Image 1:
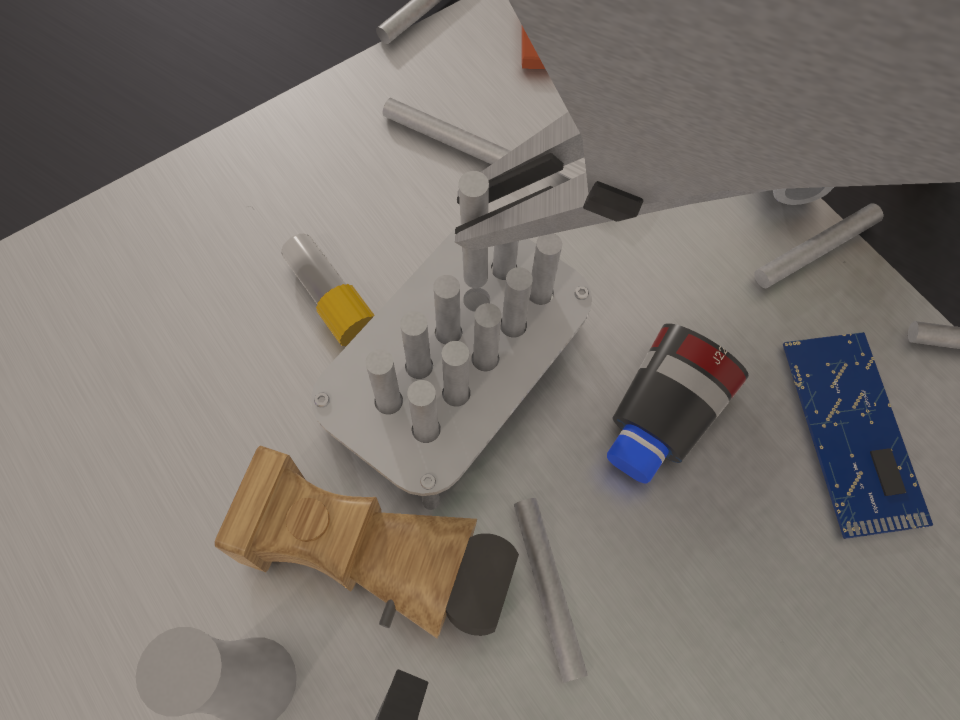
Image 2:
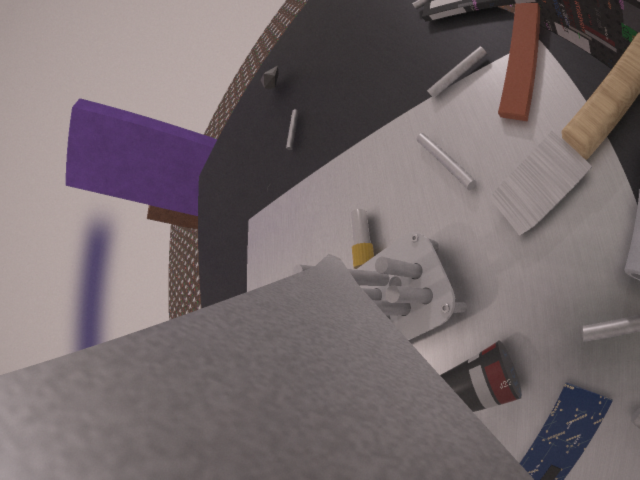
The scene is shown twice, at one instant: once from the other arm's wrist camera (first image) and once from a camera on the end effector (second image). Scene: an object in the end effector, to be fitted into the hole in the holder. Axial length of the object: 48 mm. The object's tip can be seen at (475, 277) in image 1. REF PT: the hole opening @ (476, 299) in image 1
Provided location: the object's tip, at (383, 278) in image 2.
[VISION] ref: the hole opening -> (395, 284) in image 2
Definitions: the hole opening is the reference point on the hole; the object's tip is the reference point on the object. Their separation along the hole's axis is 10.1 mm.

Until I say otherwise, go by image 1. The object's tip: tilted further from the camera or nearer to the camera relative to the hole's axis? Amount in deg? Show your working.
Tip at (475, 277)
30 mm back along its center line: (474, 224)
If it were straight, that would be at (477, 217)
The difference has a component of 6.4 px nearer to the camera
At about 3.49 px/mm, that's 6.4 / 3.49 = 1.8 mm
Its tail end leans asin(1.8 / 30) = 3° that way, so its tip points further from the camera
Final answer: further, 3°
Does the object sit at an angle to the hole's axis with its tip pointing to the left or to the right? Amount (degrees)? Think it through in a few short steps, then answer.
Tip at (475, 277)
30 mm back along its center line: (474, 224)
If it were straight, that would be at (477, 217)
The difference has a component of 2.7 px to the left
At about 4.09 px/mm, that's 2.7 / 4.09 = 0.7 mm
Its tail end leans asin(0.7 / 30) = 1° that way, so its tip points to the right
Final answer: right, 1°
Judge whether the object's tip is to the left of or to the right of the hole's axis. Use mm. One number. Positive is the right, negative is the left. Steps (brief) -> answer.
Tip at (475, 277), hole at (476, 299)
Gap along the axis ≈ 10.1 mm
Pushed straight in, it lands at (475, 294)
Its miss has a component of 1.7 px to the left
Scale that way ≈ 3.46 px/mm
Offset = 1.7 / 3.46 = 0.5 mm
Final answer: -0.5
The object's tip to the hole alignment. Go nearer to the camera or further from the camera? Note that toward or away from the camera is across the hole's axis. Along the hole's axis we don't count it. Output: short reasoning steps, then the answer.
Image 1: tip at (475, 277), hole at (476, 299)
Image 2: tip at (383, 278), hole at (395, 284)
Let g be the gap along the axis, d the offset away from image 1's camera, and s the offset to the right in image 1
s ≈ -0.5 mm
In image 1 it looks 6.2 mm out along the axis: 0.46 g + 0.89 d = 6.2
In image 2 it looks 5.6 mm out along the axis: 0.57 g - 0.3 d - 0.77 s = 5.6
Solving: g = 10.1 mm, d = 1.8 mm
Final answer: nearer
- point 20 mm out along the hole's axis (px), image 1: (477, 265)
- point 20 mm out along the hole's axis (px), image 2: (369, 281)
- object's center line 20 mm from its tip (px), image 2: (353, 277)
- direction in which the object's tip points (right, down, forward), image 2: [0.79, 0.13, 0.60]
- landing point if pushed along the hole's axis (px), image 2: (395, 280)
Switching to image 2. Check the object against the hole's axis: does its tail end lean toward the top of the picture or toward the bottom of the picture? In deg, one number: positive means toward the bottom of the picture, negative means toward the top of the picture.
3
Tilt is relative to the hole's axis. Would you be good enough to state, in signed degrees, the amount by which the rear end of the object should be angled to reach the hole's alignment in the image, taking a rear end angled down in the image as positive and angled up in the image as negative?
-3°
